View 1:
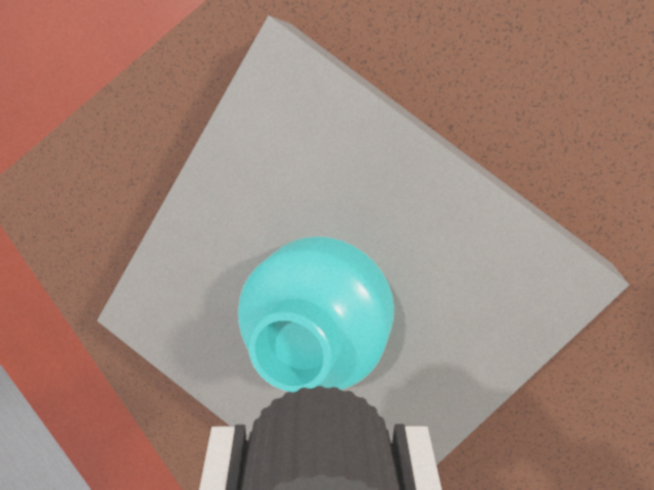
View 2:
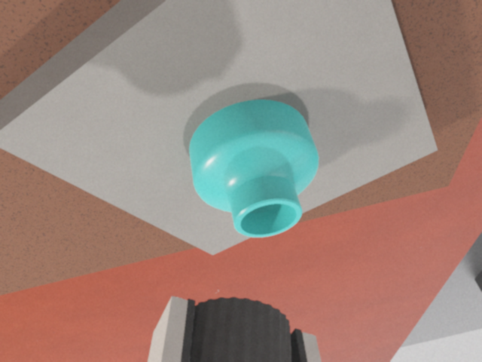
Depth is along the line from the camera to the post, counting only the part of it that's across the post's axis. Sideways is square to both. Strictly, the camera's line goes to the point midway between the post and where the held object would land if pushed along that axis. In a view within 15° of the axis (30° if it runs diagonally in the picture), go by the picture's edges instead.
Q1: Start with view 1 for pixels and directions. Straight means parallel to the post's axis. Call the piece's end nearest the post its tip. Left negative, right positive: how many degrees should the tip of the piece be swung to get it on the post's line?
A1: 16°
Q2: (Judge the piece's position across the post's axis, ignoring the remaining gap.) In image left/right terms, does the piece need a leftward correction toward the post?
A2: Yes
